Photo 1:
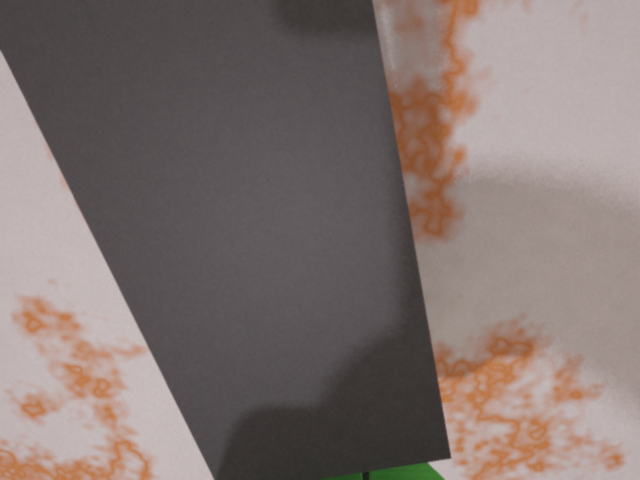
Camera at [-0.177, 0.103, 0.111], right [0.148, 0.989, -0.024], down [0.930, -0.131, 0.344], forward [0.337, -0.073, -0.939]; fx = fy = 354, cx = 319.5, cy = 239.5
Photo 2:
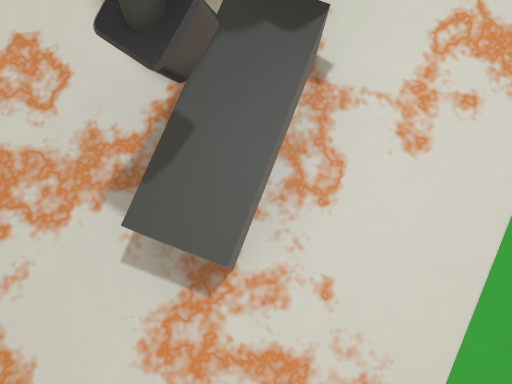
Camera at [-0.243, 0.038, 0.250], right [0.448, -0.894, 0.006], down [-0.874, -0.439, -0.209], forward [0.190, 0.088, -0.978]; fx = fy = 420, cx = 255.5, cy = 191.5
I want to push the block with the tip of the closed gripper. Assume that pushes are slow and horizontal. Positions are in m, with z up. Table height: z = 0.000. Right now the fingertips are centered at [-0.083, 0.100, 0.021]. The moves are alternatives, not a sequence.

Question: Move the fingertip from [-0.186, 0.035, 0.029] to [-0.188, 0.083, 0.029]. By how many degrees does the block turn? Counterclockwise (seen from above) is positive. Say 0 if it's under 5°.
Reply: -29

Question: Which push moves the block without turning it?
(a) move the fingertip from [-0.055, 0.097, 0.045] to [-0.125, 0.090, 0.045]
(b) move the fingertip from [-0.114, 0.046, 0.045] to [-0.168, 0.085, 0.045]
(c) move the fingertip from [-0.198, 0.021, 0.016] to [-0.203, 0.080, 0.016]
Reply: (a)
